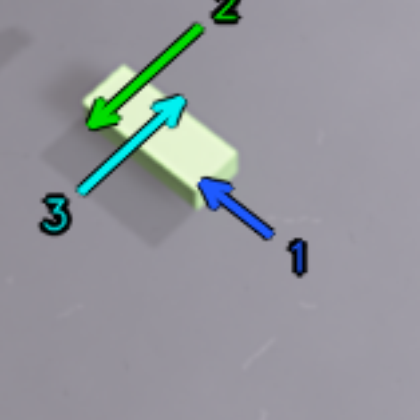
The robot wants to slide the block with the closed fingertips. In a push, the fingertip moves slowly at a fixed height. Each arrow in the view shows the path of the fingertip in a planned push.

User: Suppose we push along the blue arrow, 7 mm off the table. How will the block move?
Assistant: It slides along with almost no turn.
